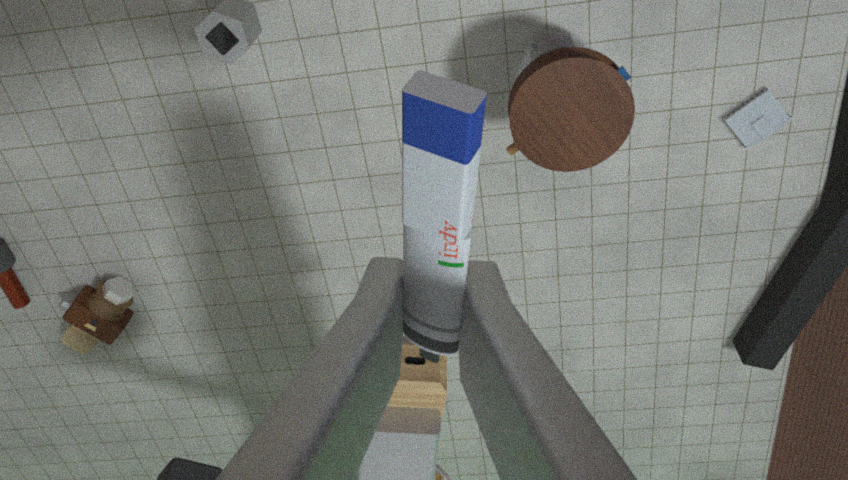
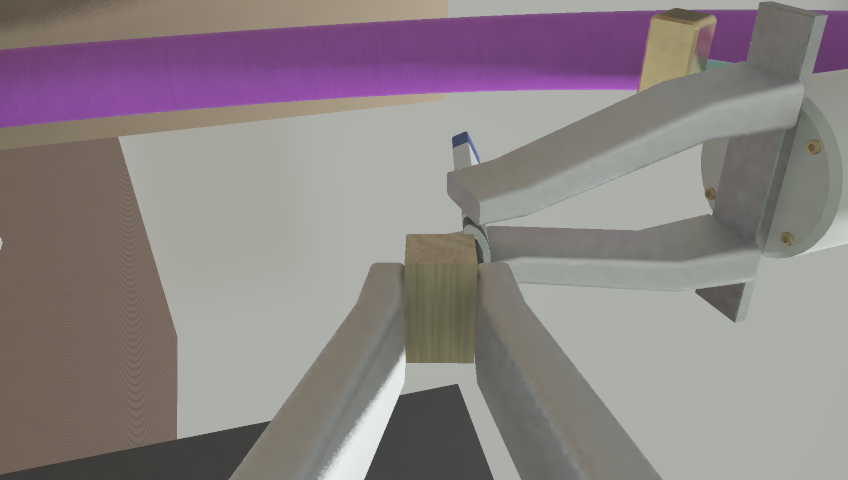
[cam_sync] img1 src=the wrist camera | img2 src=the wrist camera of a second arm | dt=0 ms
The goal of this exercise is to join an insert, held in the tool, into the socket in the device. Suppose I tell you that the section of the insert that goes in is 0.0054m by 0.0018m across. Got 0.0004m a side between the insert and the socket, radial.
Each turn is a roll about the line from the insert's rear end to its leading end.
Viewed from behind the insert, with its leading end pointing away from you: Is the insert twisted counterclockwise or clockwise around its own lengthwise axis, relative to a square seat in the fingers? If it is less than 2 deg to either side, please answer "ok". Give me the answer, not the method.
Clockwise
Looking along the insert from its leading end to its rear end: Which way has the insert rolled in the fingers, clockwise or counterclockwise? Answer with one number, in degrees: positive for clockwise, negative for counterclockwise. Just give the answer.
-25
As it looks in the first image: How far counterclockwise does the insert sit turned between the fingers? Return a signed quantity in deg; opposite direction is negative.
-25
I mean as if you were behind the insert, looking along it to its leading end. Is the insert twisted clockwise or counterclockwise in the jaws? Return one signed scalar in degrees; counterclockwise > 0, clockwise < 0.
-25
